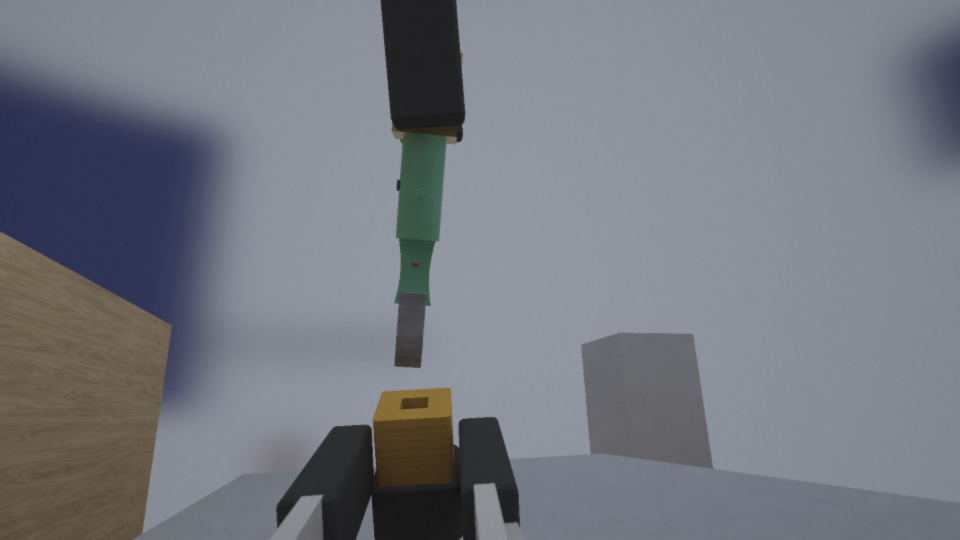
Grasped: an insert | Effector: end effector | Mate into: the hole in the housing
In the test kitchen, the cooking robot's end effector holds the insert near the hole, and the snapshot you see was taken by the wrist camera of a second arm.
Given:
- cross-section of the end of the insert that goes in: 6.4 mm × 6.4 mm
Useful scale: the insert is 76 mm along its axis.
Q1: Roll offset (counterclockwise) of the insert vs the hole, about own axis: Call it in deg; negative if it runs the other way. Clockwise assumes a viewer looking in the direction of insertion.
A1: 1
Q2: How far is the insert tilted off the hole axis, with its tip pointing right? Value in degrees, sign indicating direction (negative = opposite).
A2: -7
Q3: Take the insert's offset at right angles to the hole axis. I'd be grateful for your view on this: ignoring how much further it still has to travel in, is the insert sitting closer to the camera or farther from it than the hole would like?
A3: farther
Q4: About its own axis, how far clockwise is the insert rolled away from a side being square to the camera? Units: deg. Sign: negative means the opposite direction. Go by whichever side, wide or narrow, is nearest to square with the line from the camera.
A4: 3
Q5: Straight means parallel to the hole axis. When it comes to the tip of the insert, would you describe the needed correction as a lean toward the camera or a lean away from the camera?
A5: Away
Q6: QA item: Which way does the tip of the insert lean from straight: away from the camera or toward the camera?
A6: The tip leans 5° toward the camera.
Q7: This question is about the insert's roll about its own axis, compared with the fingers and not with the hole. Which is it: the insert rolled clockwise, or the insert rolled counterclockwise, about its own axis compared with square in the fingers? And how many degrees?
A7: 1° counterclockwise
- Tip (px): [408, 364]
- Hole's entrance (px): [414, 403]
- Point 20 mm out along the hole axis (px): [409, 323]
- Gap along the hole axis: 9 mm
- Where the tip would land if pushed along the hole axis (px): [410, 398]
